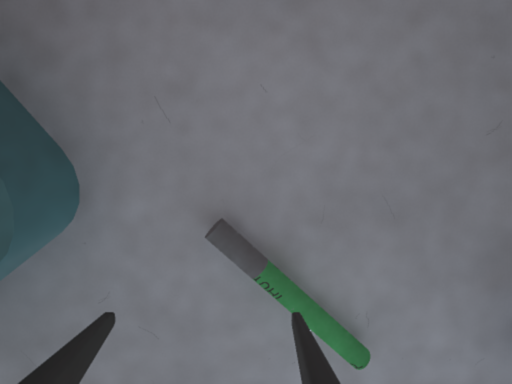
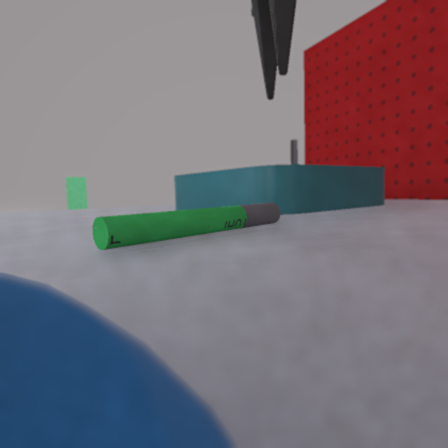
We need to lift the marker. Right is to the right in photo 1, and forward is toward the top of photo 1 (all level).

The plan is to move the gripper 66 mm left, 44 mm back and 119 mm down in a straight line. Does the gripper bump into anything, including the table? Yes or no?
Yes
